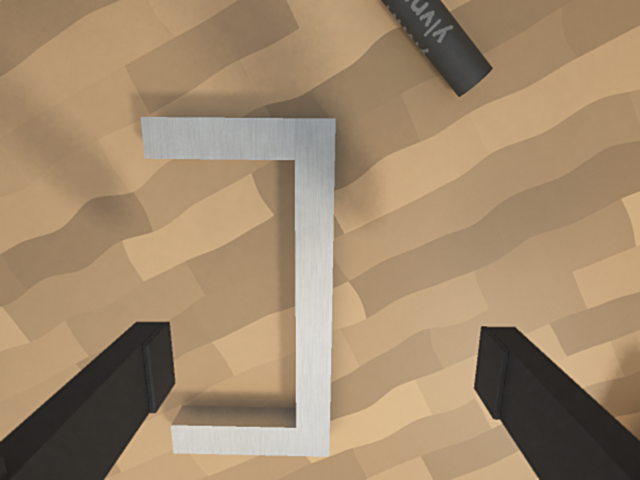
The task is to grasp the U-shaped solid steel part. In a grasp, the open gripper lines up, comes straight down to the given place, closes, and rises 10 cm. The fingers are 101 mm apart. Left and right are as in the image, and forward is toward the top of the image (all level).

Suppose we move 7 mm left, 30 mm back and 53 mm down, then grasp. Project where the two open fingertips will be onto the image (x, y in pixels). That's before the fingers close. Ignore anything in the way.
(209, 349) and (413, 352)

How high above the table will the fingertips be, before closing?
8 mm

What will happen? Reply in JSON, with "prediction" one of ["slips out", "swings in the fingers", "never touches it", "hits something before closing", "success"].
{"prediction": "success"}

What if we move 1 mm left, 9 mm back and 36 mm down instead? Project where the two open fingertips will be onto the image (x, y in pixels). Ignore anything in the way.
(207, 326) and (439, 330)

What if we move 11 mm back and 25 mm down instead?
(200, 344) and (449, 347)

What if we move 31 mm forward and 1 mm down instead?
(166, 261) and (484, 265)

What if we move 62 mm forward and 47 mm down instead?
(205, 160) and (445, 162)
